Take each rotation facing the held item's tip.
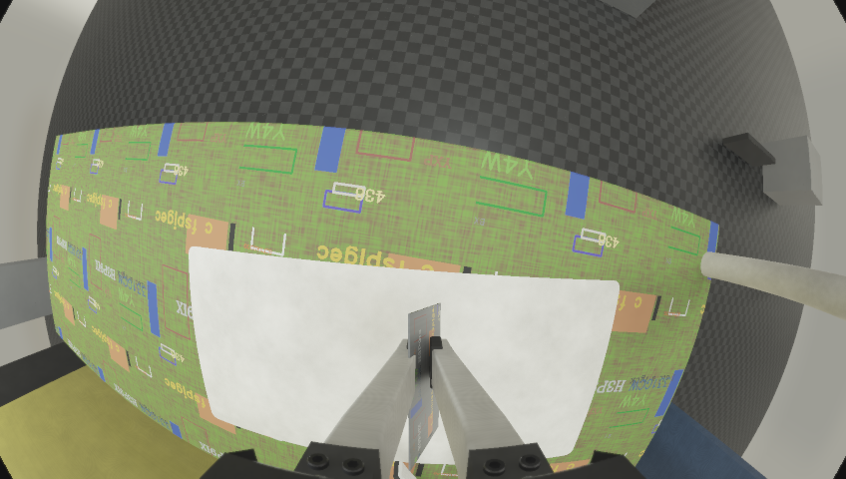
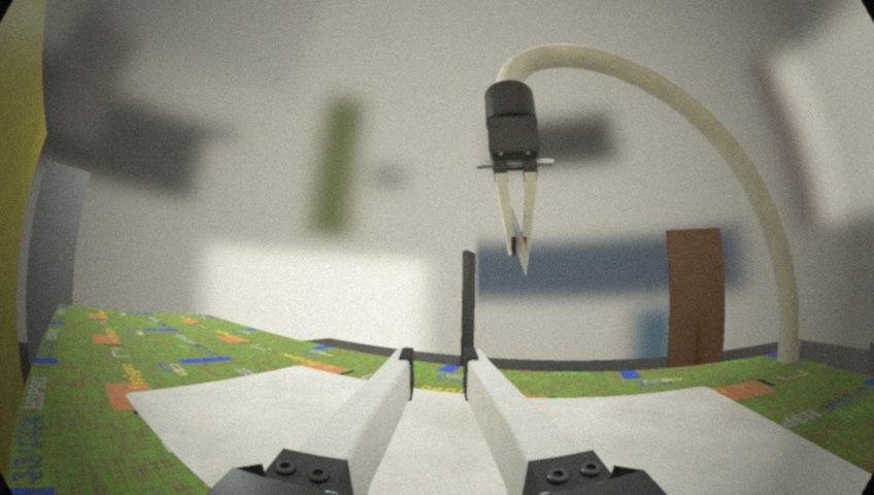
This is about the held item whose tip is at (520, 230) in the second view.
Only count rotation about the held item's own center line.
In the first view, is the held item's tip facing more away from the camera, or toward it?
Away
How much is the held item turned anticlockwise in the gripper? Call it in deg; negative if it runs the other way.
+18
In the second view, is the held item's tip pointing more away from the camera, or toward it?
Toward
